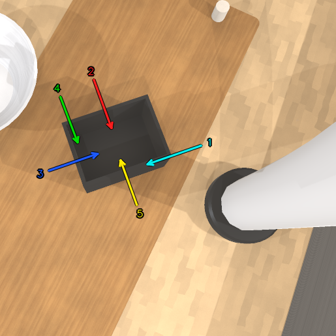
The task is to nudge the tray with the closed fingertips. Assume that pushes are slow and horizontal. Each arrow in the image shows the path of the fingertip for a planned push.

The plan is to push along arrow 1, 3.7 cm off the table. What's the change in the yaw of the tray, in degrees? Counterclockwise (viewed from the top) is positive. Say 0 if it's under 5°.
-17
